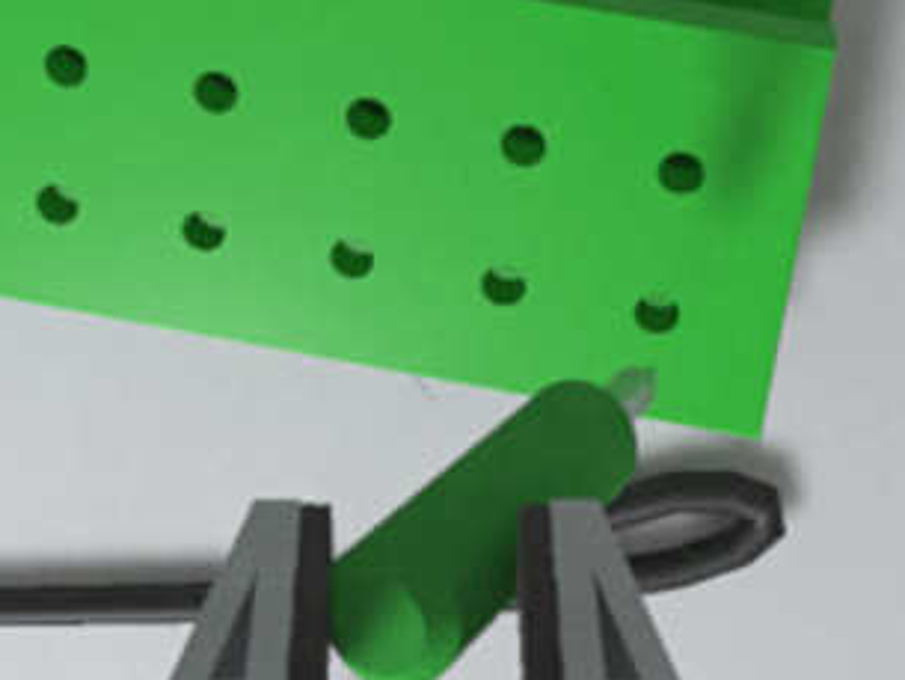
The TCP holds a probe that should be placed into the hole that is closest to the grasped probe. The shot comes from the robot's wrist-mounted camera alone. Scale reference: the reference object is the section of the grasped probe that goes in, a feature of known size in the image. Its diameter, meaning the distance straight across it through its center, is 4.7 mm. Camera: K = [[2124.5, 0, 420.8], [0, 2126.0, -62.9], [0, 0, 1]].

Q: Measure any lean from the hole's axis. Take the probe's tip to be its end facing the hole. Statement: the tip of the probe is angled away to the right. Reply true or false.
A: true
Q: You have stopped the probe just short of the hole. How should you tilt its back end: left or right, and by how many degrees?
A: Right, 15°
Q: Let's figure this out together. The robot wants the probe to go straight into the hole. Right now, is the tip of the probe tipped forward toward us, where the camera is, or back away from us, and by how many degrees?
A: Back away from us, 11 degrees.
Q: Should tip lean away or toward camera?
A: toward
